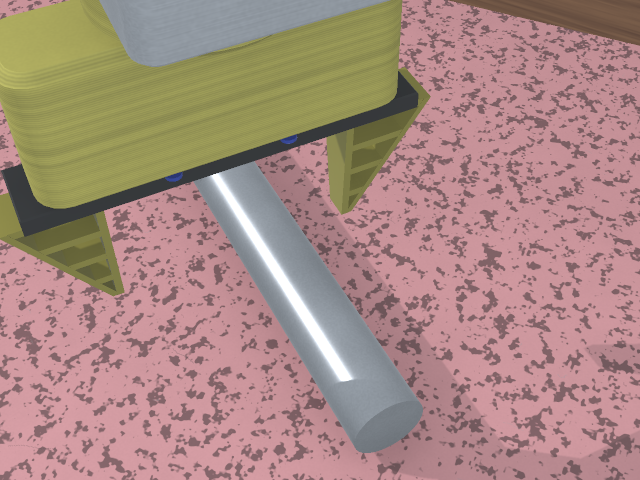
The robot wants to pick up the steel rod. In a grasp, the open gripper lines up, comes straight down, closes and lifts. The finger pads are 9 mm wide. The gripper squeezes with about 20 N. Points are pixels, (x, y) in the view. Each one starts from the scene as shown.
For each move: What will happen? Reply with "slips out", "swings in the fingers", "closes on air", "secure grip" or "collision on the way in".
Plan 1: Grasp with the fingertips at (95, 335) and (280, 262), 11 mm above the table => collision on the way in
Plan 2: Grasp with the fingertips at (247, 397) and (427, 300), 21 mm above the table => slips out
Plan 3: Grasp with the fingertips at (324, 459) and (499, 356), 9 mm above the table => swings in the fingers
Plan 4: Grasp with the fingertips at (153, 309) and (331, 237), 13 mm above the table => secure grip
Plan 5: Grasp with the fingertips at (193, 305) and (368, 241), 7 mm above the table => secure grip
